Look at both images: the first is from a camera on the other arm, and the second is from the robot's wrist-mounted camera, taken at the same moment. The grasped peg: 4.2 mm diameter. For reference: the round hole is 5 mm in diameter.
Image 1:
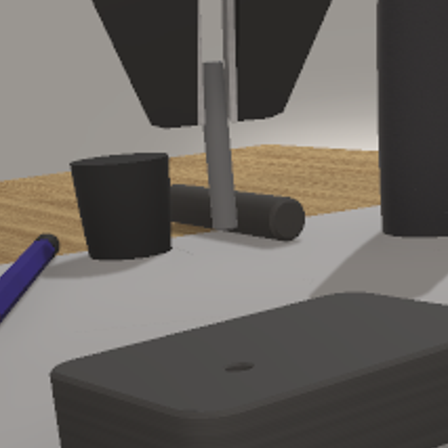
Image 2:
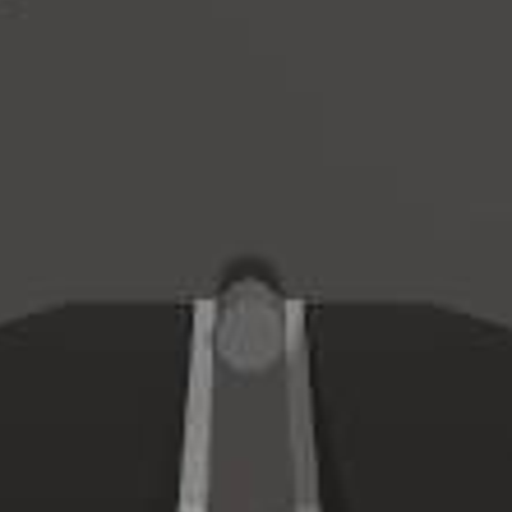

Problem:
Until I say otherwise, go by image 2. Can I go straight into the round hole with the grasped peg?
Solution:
Yes. It's lined up and straight, so guide it straight in.
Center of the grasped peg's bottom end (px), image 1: (225, 228)
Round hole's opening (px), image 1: (238, 366)
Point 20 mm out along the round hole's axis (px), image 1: (227, 253)
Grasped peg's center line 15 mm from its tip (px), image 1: (216, 136)
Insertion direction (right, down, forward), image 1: [0.08, 0.92, 0.37]
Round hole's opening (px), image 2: (248, 289)
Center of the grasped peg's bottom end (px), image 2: (249, 309)
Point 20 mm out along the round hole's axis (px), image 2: (248, 304)
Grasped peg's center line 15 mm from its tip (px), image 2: (249, 324)
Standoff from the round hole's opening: 24.3 mm
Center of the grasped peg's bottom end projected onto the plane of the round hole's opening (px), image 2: (249, 290)
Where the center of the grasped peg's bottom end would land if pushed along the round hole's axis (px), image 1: (238, 367)

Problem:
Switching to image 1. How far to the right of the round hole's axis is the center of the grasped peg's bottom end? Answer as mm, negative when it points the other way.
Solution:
0.0
